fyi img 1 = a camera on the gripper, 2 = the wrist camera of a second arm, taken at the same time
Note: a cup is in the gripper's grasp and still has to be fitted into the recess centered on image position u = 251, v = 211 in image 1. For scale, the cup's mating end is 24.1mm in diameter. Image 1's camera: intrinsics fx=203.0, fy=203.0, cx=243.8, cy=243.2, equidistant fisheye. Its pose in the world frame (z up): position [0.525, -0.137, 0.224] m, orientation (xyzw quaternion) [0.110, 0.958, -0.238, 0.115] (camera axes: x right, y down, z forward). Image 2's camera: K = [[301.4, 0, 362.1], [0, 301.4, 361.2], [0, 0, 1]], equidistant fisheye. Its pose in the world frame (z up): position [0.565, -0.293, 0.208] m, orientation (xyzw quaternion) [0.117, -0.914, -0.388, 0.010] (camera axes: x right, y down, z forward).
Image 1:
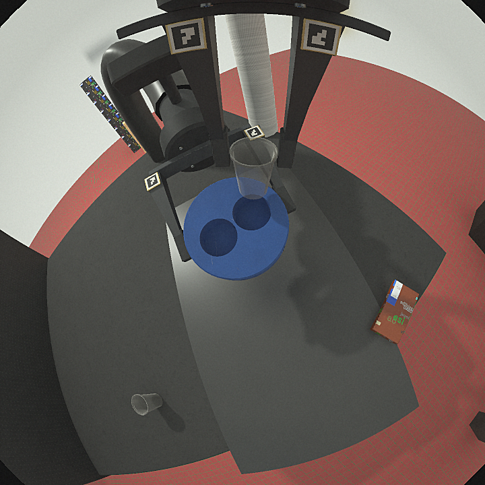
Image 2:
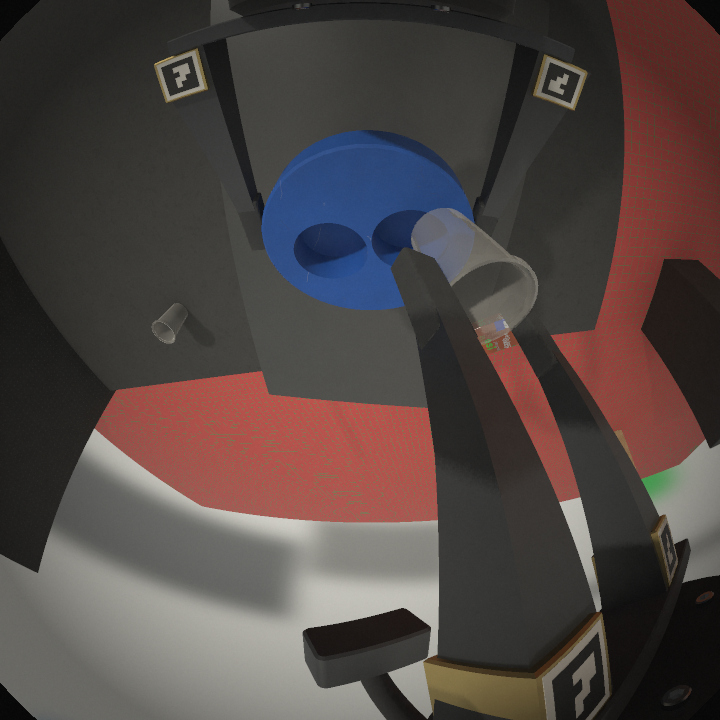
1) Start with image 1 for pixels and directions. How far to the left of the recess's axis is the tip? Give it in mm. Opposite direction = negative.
-5.9
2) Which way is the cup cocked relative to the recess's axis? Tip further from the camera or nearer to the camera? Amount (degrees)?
12° nearer
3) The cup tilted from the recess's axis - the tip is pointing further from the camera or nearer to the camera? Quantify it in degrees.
12° nearer
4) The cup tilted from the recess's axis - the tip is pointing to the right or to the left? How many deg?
8° left
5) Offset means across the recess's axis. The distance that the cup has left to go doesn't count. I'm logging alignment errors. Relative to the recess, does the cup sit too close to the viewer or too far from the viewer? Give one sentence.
It sits too far from the viewer.
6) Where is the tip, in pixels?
[253, 188]
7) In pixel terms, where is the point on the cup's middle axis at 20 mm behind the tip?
[253, 171]
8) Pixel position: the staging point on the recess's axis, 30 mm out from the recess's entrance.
[247, 197]
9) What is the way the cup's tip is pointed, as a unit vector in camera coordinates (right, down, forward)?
[0.03, 0.43, 0.90]
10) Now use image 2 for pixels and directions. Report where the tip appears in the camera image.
[441, 235]
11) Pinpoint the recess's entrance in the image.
[410, 242]
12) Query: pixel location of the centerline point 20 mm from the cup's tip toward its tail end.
[461, 264]
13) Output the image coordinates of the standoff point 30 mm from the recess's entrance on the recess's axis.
[415, 292]
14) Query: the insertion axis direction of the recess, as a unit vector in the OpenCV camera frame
[0.04, -0.88, 0.48]
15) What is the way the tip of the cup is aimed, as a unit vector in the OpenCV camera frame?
[-0.15, -0.78, 0.61]
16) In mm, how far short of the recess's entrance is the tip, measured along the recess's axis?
12.2 mm
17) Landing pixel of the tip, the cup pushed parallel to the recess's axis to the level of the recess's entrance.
[436, 218]
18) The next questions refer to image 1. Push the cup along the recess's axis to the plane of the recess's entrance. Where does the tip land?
[254, 194]
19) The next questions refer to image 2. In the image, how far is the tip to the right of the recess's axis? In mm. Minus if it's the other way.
12.9
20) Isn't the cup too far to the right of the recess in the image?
Yes
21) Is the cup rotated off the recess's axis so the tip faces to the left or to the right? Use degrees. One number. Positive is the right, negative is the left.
-13
